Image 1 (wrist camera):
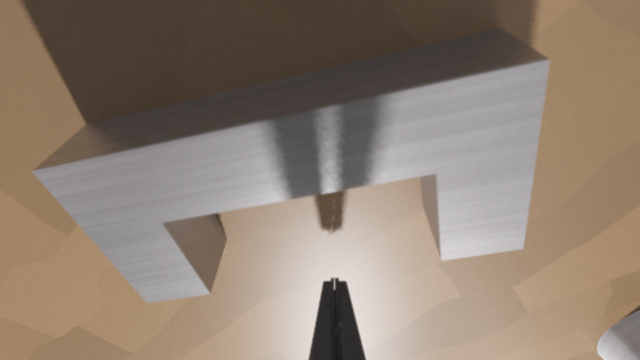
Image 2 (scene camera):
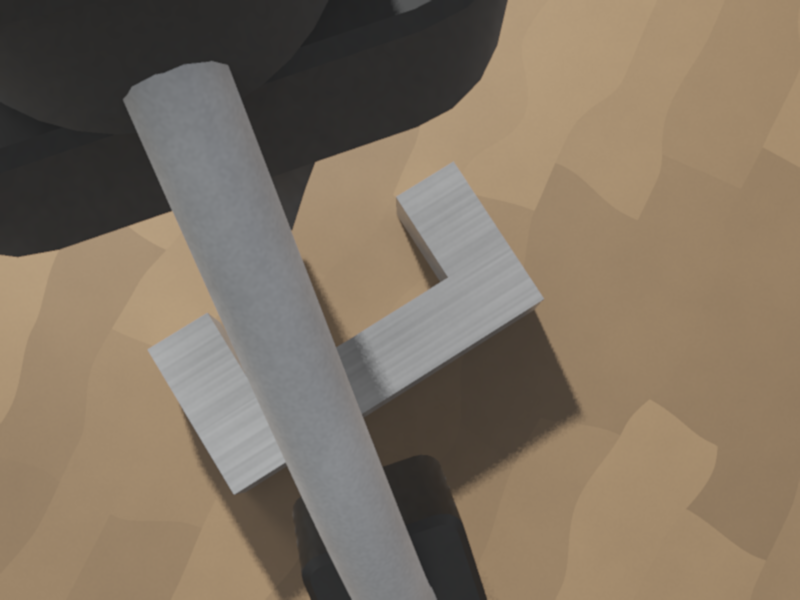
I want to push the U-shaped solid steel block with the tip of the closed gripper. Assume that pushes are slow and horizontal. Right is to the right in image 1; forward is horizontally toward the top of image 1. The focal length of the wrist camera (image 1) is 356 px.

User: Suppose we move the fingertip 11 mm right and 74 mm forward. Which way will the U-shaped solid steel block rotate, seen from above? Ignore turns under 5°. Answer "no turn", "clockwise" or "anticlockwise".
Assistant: anticlockwise

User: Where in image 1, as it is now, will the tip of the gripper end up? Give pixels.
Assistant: (398, 57)

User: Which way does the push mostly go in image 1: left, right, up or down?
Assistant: up

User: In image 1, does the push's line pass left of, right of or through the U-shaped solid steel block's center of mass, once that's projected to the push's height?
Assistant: Right of it

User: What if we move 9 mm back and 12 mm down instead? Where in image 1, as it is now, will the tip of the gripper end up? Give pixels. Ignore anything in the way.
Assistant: (333, 281)
